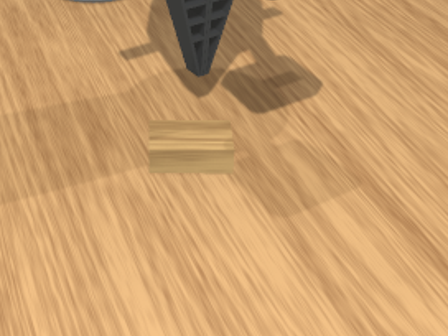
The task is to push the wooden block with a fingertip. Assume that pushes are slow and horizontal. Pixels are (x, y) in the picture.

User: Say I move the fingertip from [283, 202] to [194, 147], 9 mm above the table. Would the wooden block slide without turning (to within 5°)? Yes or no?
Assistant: No
